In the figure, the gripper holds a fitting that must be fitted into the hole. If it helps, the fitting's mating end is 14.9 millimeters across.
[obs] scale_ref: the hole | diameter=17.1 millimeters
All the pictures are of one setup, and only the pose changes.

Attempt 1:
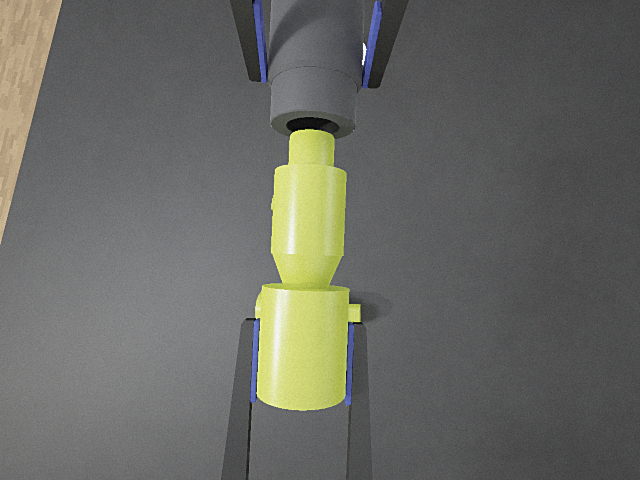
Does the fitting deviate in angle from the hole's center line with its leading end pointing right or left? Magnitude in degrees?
0°
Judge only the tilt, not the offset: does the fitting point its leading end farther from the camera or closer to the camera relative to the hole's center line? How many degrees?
0°
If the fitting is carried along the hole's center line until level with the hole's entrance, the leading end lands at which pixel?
(312,127)

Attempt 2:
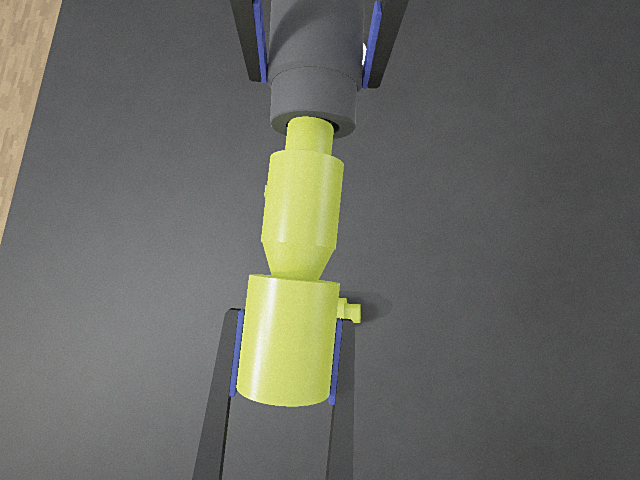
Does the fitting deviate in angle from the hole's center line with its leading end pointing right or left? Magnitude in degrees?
Right, 3°
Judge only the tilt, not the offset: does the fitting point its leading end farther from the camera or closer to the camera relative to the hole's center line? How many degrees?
Farther, 2°
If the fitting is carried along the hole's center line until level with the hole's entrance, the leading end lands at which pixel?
(311,124)
